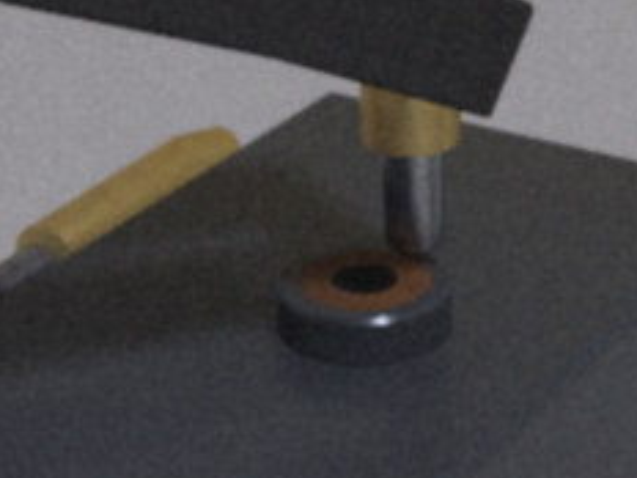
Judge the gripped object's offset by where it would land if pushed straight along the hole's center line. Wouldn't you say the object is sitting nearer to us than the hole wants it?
No

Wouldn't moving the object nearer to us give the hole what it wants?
Yes

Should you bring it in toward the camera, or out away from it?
In toward the camera

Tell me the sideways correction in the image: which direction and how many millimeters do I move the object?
Left, 5 mm

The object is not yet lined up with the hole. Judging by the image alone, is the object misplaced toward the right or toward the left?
Toward the right

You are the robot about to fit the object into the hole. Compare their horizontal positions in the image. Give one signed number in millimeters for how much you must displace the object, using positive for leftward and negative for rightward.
+5 mm
